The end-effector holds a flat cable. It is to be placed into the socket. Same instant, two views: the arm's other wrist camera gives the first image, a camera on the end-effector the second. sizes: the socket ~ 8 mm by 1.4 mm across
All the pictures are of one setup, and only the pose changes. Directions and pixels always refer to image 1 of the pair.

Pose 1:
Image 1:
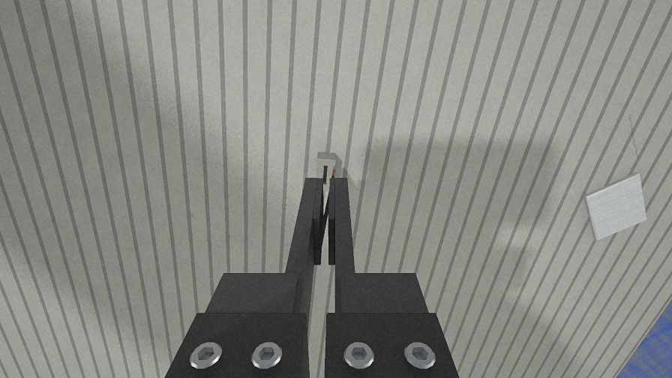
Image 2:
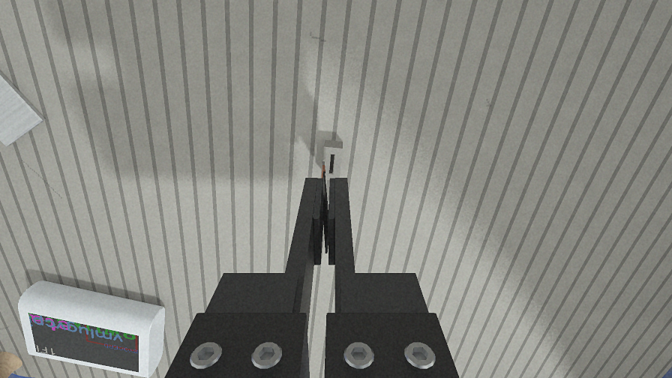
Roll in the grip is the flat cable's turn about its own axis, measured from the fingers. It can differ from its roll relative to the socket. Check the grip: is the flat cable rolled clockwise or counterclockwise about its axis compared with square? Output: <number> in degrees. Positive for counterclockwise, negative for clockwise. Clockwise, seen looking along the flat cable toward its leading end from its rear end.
-6
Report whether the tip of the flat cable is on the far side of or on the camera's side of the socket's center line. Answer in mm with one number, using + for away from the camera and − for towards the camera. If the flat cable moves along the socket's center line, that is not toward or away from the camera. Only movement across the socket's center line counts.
-1.3
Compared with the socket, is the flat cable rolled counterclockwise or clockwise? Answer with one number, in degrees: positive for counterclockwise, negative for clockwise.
-1
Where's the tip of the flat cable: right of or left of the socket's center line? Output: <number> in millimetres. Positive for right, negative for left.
3.5
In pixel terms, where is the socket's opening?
(325, 175)
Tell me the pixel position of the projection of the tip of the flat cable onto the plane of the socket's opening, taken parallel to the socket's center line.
(333, 172)

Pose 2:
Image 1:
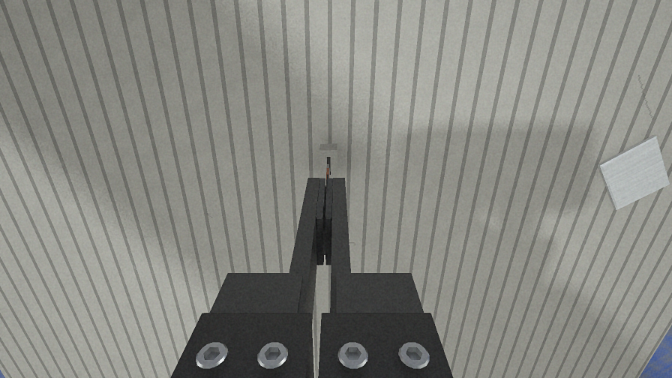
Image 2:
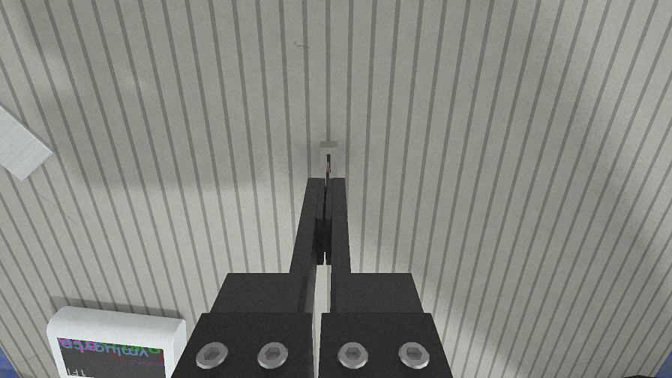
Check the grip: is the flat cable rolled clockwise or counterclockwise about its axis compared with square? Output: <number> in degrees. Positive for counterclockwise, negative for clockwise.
0
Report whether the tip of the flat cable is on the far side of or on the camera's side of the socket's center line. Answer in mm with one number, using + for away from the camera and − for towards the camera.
-0.1
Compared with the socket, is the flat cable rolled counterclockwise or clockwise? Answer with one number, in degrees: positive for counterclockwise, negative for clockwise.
-1
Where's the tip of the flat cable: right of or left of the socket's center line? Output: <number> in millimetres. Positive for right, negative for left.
0.0
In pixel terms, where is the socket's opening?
(328, 166)
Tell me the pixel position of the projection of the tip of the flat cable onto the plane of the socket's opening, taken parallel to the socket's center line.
(328, 165)

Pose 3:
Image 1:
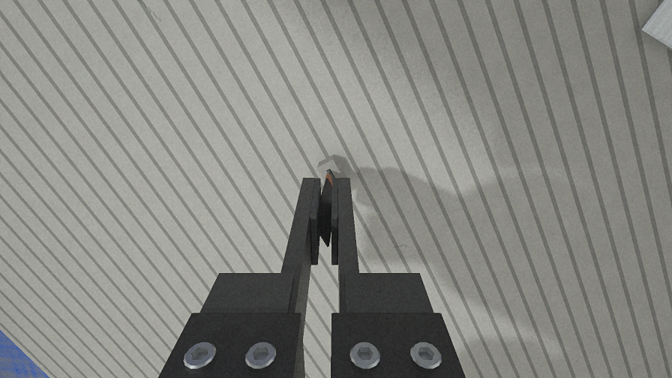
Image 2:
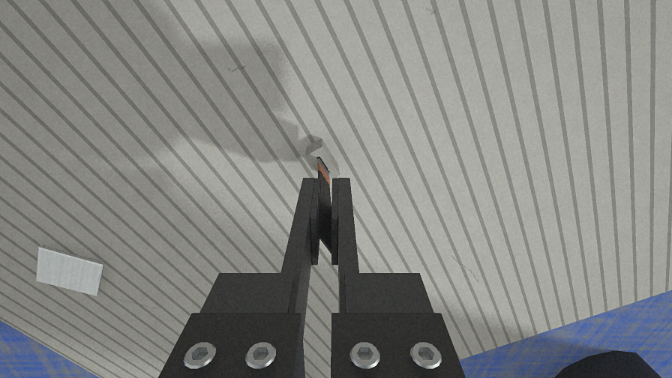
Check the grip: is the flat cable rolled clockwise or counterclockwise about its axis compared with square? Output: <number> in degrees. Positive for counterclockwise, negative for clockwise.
29
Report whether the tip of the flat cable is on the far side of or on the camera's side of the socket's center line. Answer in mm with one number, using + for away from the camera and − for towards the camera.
-0.1
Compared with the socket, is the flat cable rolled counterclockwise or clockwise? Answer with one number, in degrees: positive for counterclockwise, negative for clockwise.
0
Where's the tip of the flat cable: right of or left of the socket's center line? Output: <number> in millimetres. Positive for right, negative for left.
-0.1
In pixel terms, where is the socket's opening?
(333, 178)
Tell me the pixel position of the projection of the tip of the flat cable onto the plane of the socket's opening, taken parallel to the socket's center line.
(333, 178)

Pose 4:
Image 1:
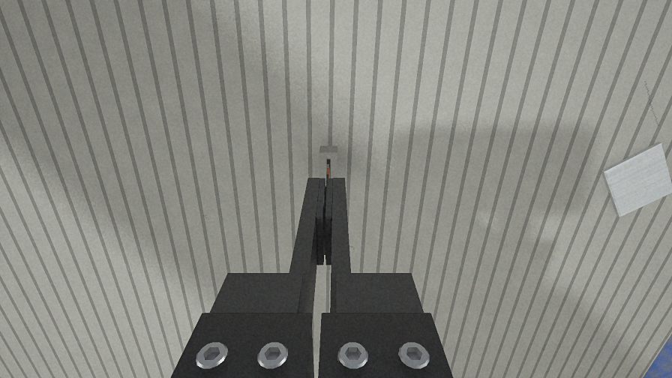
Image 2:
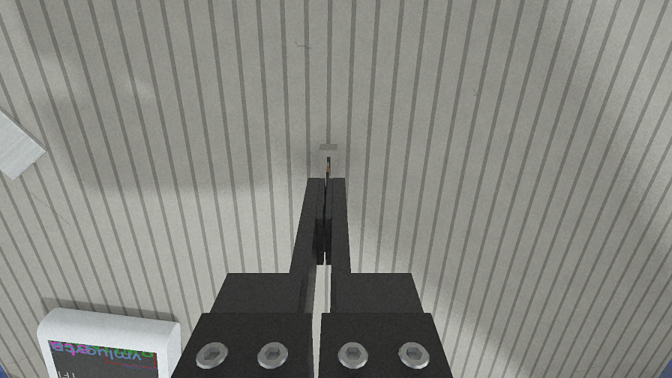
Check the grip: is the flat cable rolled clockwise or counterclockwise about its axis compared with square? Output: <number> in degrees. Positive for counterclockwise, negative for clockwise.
0
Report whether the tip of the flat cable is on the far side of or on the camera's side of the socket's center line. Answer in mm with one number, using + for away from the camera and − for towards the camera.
0.0
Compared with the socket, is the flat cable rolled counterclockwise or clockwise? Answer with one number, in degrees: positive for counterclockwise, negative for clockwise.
0
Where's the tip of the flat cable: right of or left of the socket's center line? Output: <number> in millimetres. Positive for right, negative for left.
0.0
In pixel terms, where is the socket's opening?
(328, 168)
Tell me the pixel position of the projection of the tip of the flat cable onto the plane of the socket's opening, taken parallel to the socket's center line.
(328, 168)

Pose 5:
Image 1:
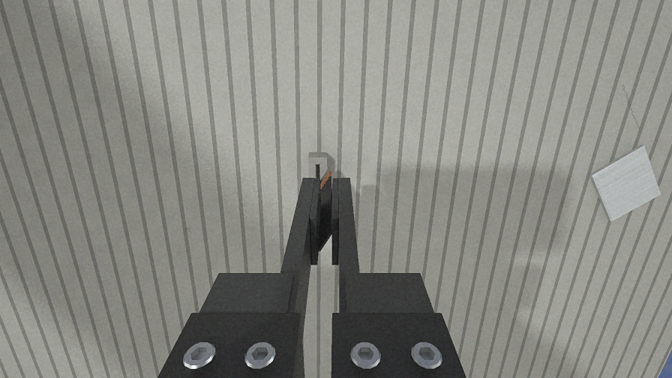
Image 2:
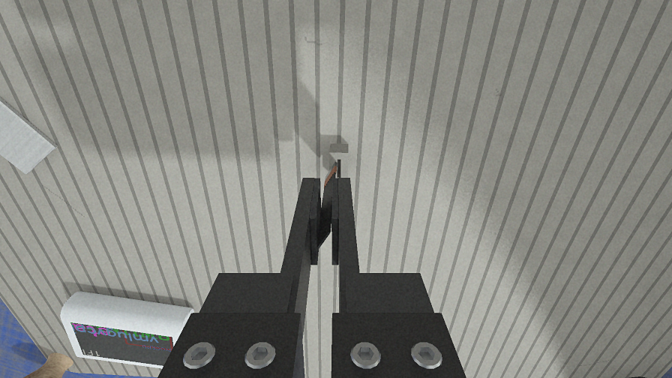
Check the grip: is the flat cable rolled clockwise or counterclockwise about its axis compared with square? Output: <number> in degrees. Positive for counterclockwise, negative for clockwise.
-31
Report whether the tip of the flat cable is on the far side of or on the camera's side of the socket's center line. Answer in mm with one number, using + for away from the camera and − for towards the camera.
-0.1
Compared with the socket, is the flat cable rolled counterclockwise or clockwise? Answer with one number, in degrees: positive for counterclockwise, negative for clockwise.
-31
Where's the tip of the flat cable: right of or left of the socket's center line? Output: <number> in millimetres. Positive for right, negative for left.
2.8
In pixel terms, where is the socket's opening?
(318, 174)
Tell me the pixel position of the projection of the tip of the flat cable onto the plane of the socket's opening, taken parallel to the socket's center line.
(325, 174)
